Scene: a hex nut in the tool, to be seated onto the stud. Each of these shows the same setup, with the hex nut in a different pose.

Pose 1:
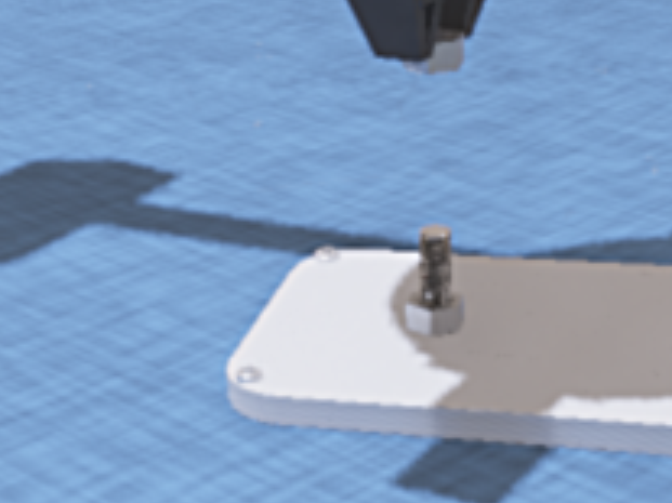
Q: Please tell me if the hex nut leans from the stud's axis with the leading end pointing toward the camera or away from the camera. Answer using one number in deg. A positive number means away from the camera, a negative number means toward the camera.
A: 0.0
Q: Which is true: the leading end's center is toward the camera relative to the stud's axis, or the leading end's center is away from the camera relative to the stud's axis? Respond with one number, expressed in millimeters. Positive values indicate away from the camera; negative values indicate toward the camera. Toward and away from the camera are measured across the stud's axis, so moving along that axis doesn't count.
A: 0.0
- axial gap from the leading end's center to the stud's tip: 29.4 mm

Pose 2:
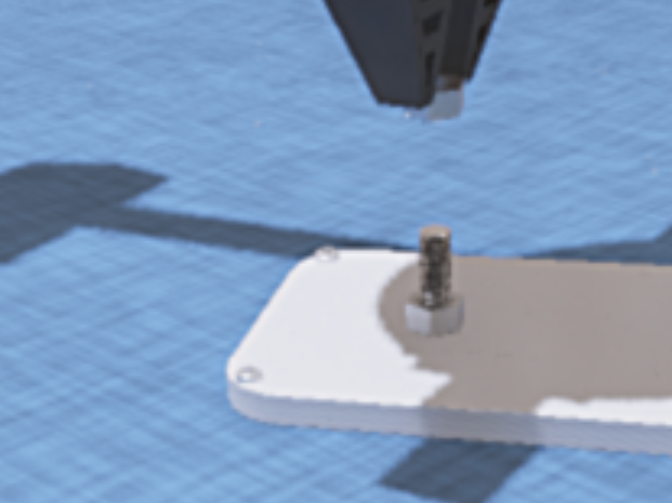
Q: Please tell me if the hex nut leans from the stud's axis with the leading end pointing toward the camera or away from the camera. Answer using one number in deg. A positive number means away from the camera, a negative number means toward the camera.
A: 4.1
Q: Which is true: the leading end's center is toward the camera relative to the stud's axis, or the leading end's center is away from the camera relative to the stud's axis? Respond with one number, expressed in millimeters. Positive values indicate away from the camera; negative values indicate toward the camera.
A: 0.1
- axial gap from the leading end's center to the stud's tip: 21.5 mm

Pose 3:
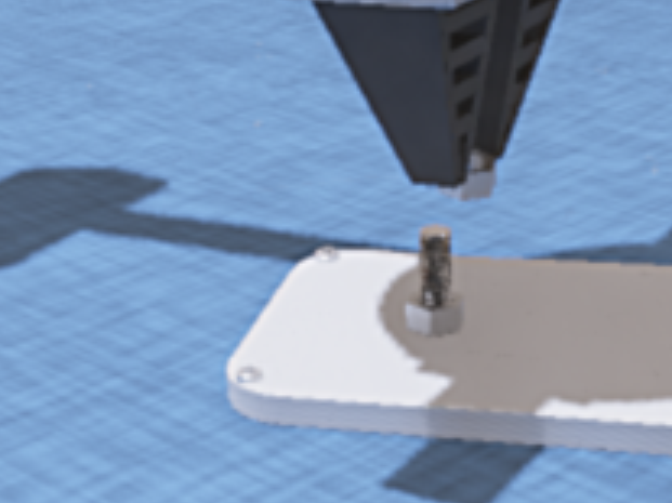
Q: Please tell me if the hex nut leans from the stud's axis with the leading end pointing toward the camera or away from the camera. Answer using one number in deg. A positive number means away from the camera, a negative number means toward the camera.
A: 5.6
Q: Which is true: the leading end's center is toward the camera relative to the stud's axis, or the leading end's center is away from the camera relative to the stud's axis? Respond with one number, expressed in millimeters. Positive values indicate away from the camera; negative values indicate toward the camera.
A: -0.4
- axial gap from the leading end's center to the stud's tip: 7.7 mm

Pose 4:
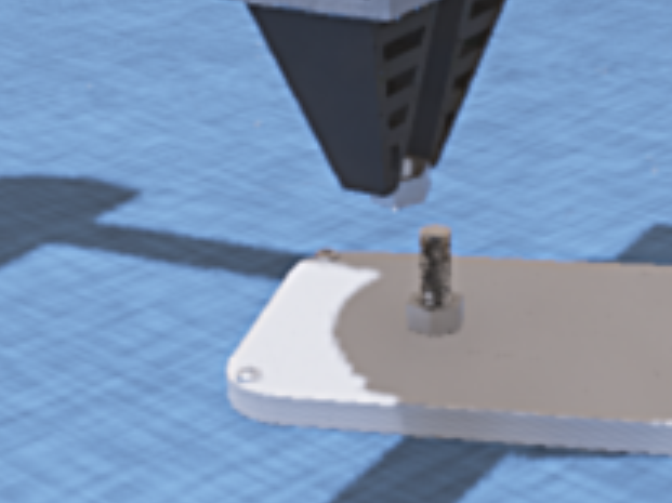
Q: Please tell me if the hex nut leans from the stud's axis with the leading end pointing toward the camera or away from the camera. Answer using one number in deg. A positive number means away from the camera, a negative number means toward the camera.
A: 9.8
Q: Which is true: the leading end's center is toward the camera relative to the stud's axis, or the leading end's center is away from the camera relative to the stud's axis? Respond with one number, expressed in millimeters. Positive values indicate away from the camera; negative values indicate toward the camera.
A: -5.5
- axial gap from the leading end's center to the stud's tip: 8.6 mm

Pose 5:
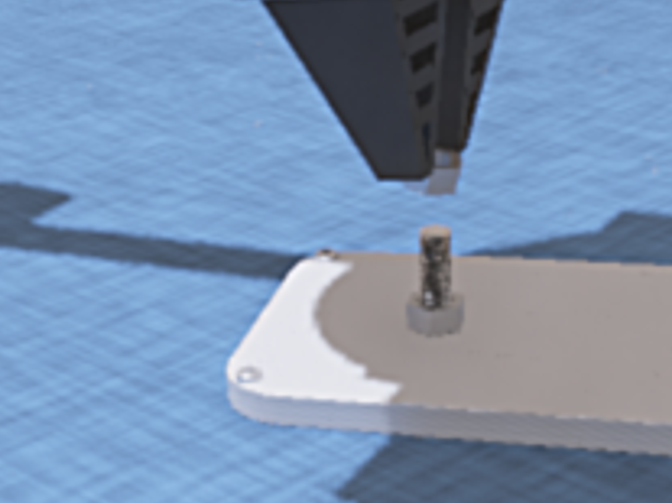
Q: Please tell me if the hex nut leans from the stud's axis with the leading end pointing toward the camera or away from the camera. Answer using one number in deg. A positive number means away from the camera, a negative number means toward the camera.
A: 5.1
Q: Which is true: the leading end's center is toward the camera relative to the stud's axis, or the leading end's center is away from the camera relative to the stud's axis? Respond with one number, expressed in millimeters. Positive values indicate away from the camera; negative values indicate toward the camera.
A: -3.1
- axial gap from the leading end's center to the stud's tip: 9.5 mm

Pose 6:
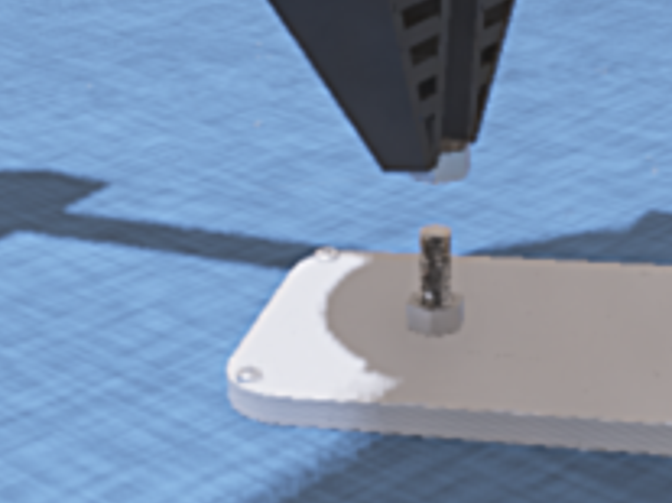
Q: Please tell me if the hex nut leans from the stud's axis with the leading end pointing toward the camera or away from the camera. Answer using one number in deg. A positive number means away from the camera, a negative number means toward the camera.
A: -1.9
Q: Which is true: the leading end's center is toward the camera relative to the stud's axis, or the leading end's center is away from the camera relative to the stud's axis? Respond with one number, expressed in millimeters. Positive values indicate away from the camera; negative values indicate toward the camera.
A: -2.9
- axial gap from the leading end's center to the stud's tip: 11.0 mm

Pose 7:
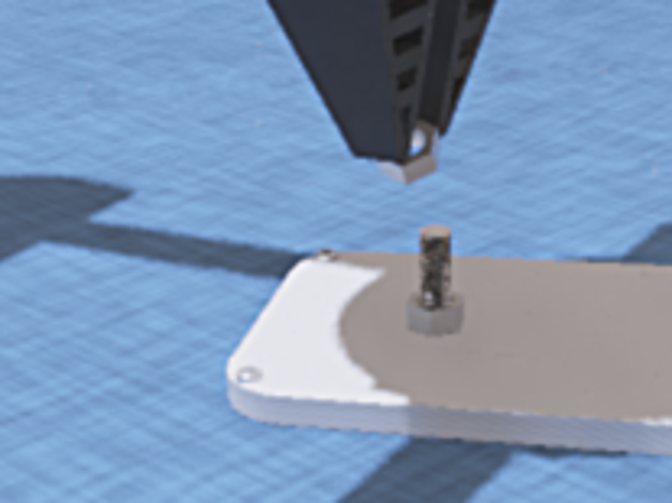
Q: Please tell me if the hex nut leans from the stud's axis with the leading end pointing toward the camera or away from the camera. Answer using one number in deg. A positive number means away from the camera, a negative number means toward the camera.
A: 31.5
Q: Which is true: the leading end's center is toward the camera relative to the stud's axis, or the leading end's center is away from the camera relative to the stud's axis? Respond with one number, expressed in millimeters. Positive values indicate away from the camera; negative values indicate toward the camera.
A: -6.7
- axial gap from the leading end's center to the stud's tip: 15.0 mm

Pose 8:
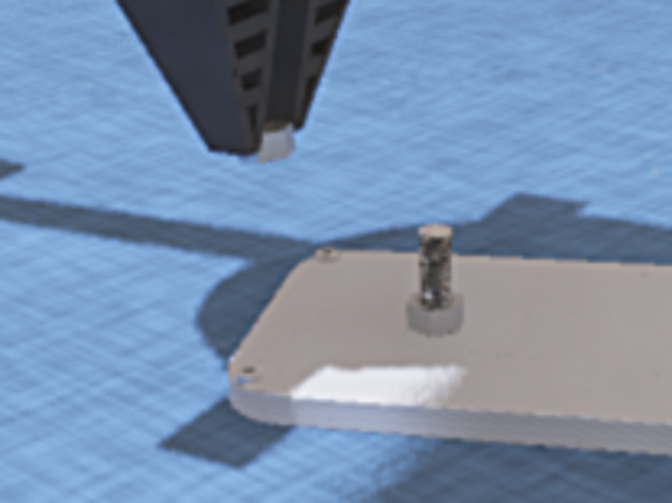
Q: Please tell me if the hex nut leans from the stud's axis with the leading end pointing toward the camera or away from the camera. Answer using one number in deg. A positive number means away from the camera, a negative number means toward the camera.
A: -4.1
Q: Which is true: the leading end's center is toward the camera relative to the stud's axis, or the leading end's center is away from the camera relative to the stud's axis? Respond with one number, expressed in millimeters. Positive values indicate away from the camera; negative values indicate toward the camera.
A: 13.9
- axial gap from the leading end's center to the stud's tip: 10.3 mm
